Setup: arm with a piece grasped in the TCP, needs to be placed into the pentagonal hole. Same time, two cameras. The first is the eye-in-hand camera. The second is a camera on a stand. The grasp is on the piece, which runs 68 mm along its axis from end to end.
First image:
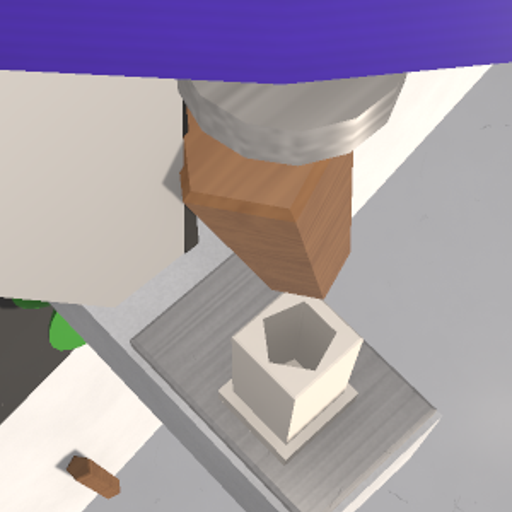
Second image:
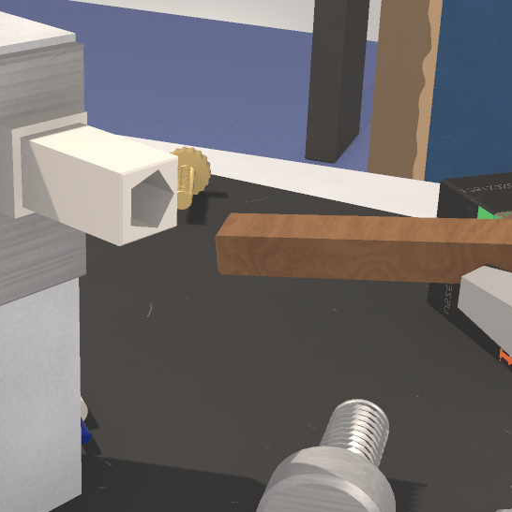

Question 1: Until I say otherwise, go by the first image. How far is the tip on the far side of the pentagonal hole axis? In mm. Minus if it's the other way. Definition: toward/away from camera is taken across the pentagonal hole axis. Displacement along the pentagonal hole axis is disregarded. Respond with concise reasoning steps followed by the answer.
The first image: tip at (305, 259), pentagonal hole at (297, 336)
The second image: tip at (226, 246), pentagonal hole at (150, 201)
Let g be the gap along the axis, d the offset away from the first image's camera, and s the offset to the right in the first image
s ≈ -0.8 mm
In the first image it looks 10.8 mm out along the axis: 0.38 g + 0.93 d + 0.01 s = 10.8
In the second image it looks 15.8 mm out along the axis: 0.75 g - 0.27 d - 0.6 s = 15.8
Solving: g = 21.5 mm, d = 2.9 mm
Final answer: +2.9

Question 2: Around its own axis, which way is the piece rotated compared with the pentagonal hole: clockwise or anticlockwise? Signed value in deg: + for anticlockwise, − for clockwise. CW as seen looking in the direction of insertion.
-1

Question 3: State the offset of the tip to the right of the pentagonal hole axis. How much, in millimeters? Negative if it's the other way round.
-0.8

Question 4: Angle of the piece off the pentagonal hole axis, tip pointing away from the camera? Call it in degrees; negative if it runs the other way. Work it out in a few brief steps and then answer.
If it were straight, the piece would be seen about 27° from end-on
It's seen about 7° from end-on
Its tail end leans 27 - 7 = 20° nearer to the camera, so its tip points further from the camera
Final answer: +20
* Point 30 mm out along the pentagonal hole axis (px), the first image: (312, 250)
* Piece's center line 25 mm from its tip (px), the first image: (294, 232)
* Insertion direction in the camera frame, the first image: [0.00, 0.29, 0.96]
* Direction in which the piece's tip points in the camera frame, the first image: [0.12, -0.05, 0.99]
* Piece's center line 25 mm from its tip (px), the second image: (354, 250)
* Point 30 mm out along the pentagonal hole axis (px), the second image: (268, 245)
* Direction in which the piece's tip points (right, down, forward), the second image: [-0.96, -0.04, 0.29]
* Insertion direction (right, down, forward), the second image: [-0.81, -0.30, 0.50]
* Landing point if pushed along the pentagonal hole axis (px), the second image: (143, 215)
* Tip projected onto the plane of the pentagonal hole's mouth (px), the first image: (295, 319)

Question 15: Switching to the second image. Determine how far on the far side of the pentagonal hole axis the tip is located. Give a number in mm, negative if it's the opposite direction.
-0.5

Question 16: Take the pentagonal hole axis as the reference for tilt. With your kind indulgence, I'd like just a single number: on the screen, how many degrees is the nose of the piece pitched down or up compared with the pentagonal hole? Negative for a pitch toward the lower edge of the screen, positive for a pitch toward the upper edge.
-17°

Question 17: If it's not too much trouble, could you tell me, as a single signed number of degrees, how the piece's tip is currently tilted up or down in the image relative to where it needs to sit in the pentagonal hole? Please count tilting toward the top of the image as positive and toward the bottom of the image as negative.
-17°
